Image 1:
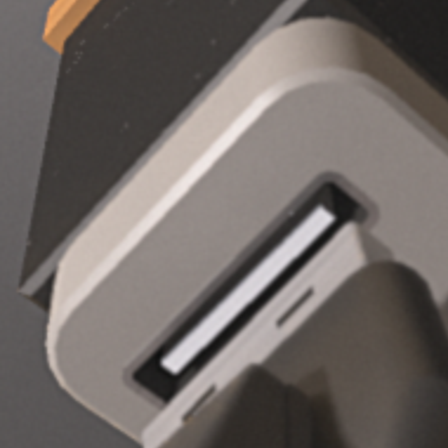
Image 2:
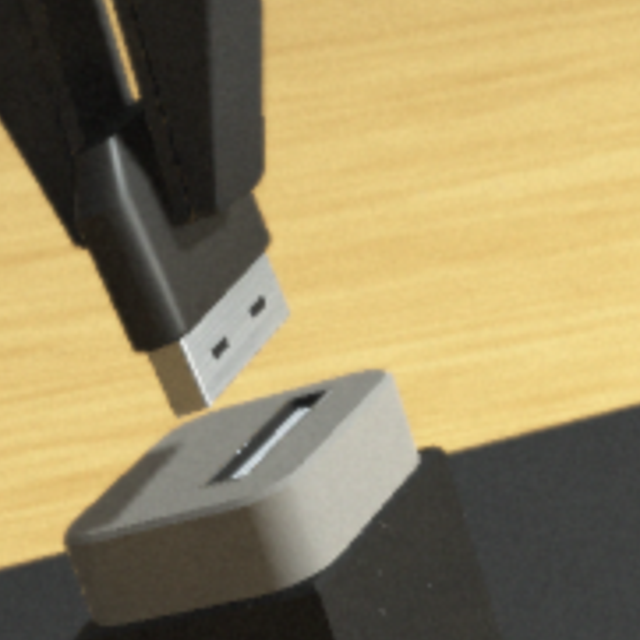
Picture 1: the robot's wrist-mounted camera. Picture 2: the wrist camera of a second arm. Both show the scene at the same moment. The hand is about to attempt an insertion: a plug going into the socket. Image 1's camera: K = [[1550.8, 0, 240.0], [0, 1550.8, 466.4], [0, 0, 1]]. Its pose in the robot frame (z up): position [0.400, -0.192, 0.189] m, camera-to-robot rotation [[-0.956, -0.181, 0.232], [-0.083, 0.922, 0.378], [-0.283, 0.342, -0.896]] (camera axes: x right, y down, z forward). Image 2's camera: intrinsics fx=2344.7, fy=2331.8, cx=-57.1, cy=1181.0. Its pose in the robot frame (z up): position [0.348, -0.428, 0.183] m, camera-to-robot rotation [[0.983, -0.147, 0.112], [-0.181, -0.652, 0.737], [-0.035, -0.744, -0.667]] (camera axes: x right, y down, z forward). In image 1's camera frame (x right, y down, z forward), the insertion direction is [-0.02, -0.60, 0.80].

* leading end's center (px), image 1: (263, 346)
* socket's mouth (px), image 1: (246, 298)
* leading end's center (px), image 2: (234, 365)
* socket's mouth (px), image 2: (267, 436)
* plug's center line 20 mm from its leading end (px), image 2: (170, 214)
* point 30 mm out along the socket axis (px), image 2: (188, 205)
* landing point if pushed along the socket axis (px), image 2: (261, 442)
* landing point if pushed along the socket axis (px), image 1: (260, 286)
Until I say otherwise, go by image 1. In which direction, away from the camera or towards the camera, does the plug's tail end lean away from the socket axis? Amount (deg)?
0°
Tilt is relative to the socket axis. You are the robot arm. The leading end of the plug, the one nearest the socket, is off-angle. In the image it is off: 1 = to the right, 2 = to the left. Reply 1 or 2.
2
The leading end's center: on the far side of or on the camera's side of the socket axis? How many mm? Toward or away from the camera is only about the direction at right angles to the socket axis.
1.2 mm to the camera's side
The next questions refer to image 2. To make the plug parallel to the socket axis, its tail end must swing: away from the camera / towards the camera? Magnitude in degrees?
2° away
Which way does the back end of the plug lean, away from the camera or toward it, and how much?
Toward the camera, 2 degrees.
